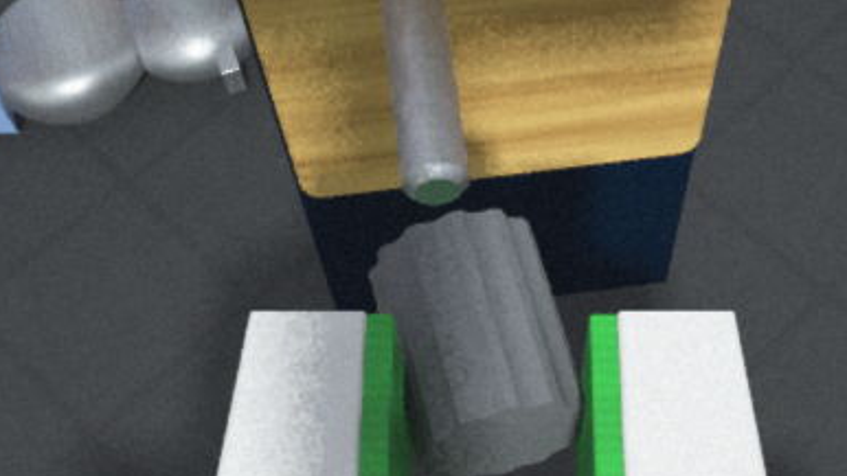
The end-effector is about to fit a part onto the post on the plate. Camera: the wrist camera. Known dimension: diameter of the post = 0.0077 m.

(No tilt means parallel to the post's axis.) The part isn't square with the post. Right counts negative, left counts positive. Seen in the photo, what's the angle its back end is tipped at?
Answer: -8°
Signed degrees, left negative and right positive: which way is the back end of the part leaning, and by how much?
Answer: +8°
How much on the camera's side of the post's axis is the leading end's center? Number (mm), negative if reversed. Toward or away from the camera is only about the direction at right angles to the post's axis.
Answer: 11.9
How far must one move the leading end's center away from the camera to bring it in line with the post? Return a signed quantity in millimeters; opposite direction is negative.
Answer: 11.9
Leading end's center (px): [452, 257]
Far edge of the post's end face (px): [438, 204]
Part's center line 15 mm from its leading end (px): [492, 394]
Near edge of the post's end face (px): [435, 179]
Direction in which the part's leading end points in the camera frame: [-0.26, -0.89, 0.37]
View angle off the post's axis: 57°
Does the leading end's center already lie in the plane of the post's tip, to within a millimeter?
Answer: No
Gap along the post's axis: 15.4 mm
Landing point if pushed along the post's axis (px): [435, 127]
